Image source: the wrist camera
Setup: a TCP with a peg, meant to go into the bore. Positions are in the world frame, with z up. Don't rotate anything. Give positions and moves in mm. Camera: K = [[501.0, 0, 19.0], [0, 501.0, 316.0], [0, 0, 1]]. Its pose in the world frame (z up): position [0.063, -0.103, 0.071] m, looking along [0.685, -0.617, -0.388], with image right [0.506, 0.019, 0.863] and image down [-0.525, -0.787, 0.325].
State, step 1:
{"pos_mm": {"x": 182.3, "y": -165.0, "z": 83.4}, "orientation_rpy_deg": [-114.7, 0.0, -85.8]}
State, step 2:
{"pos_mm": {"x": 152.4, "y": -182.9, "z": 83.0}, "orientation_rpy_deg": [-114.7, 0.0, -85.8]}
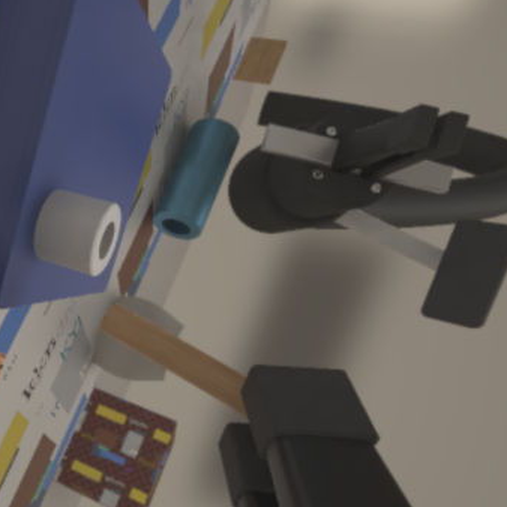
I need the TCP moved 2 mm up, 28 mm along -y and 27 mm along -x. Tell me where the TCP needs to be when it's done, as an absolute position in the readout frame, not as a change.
{"x": 125.4, "y": -210.9, "z": 85.0}
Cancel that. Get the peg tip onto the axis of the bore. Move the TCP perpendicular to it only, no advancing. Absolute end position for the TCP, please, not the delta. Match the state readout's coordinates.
{"x": 161.5, "y": -169.3, "z": 83.0}
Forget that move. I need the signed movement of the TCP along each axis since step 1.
{"x": -29.9, "y": -17.9, "z": -0.4}
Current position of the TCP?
{"x": 152.4, "y": -182.9, "z": 83.0}
